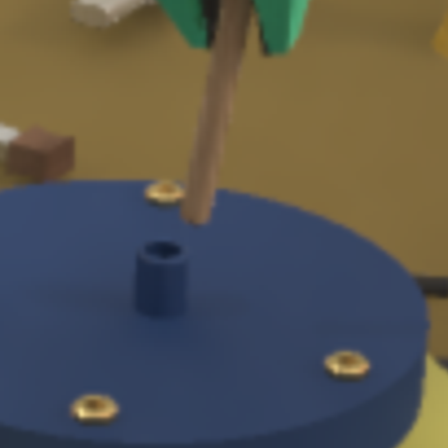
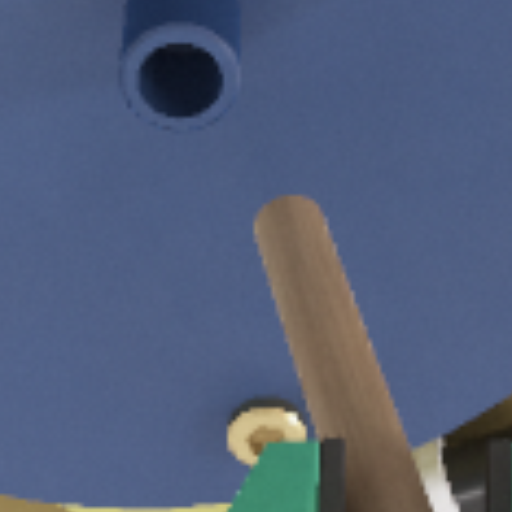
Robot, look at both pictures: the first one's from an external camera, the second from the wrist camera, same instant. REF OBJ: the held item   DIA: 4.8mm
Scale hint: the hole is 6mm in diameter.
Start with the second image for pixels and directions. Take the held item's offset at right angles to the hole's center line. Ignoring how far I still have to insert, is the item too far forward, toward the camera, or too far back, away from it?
It's too far back.
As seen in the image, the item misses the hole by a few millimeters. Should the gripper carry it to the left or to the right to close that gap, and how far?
To the left, 7 mm
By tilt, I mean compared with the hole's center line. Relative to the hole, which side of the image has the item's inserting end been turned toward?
Left
